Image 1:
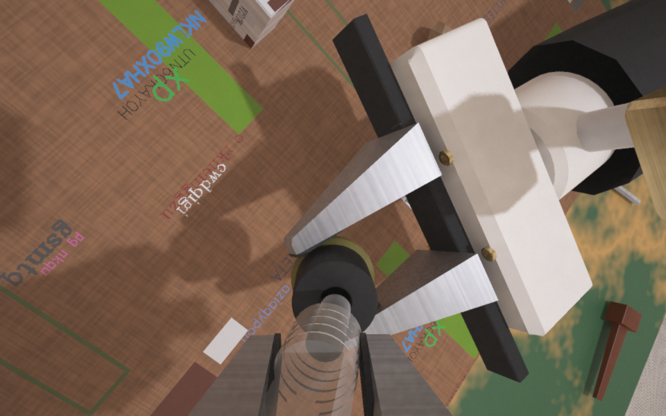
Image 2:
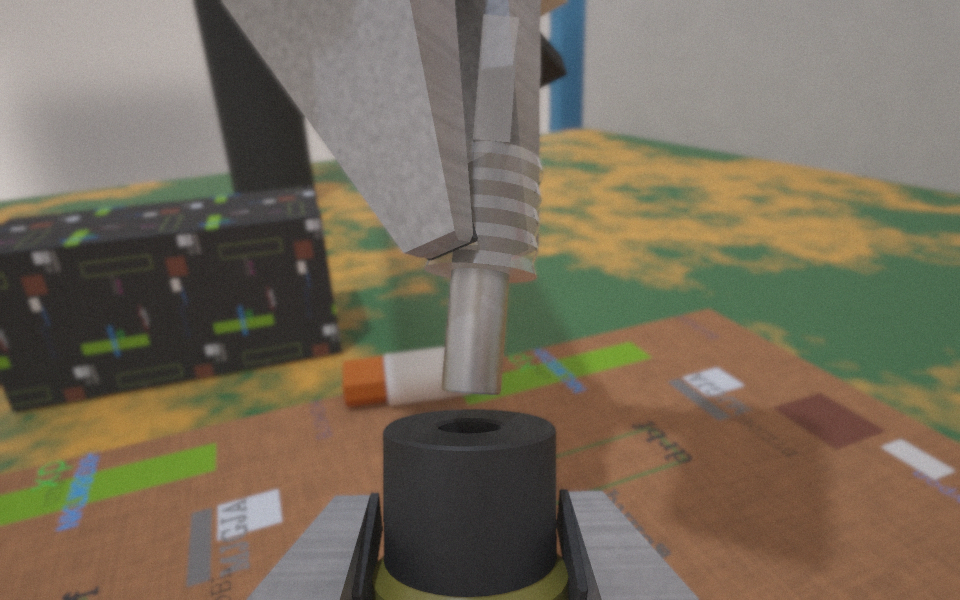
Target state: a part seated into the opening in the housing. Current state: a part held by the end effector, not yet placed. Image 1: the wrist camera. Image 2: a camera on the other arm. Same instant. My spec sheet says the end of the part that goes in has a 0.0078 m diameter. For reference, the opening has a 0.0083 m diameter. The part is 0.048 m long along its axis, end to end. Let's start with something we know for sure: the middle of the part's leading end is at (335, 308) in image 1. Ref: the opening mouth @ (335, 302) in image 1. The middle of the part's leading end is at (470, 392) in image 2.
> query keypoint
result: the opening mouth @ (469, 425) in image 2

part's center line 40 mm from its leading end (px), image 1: (304, 409)
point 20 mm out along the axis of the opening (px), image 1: (338, 339)
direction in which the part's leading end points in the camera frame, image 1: [0.12, -0.13, 0.98]
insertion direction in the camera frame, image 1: [-0.03, -0.16, 0.99]
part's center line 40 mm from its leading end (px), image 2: (494, 101)
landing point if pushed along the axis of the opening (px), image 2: (471, 425)
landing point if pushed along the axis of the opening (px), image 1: (334, 302)

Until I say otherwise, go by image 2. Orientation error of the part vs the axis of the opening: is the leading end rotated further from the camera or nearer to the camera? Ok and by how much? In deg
nearer, 7 degrees

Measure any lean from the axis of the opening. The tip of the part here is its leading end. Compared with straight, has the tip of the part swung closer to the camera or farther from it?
closer

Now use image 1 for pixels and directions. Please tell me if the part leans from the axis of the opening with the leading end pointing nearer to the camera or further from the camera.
further

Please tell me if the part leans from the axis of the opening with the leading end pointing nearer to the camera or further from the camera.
further

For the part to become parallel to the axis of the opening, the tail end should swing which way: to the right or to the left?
right

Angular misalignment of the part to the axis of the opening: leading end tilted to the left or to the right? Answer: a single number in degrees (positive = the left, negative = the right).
-9
